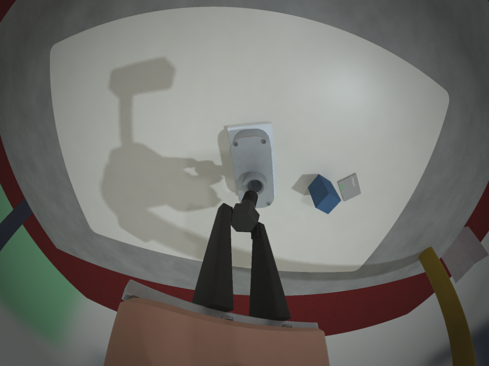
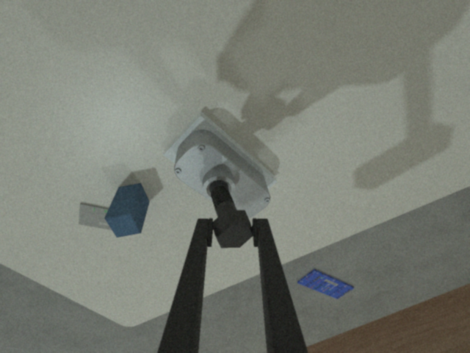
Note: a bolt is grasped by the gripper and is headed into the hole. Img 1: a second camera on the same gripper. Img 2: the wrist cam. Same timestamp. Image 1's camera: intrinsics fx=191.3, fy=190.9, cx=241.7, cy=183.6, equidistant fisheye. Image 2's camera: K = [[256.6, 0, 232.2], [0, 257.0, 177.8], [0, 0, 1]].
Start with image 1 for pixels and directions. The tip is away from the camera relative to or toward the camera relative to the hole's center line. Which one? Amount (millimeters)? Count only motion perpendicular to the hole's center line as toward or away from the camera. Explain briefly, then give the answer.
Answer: Image 1: tip at [251, 196], hole at [254, 187]
Image 2: tip at [219, 192], hole at [219, 189]
Let g be the gap along the axis, d the offset away from image 1's camera, and s the offset to the right in image 1
s ≈ -2.7 mm
In image 1 it looks 7.3 mm out along the axis: 0.55 g + 0.84 d + 0.01 s = 7.3
In image 2 it looks 1.8 mm out along the axis: 0.61 g - 0.64 d + 0.47 s = 1.8
Solving: g = 8.4 mm, d = 3.2 mm
Final answer: away, 3.2 mm

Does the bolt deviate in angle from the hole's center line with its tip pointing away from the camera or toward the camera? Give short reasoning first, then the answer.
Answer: Tip at [251, 196]
30 mm back along its center line: [244, 216]
If it were straight, that would be at [249, 220]
The difference has a component of 3.3 px toward the camera
At about 1.03 px/mm, that's 3.3 / 1.03 = 3.2 mm
Its tail end leans asin(3.2 / 30) = 6° that way, so its tip points away from the camera
Final answer: away
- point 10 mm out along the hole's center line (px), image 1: [254, 194]
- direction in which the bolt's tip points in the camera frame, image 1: [0.21, -0.43, 0.88]
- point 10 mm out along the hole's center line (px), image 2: [219, 199]
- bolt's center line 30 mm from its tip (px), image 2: [232, 226]
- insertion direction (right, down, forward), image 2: [-0.09, -0.58, 0.81]
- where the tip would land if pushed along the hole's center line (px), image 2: [219, 184]
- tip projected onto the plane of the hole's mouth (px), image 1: [251, 190]
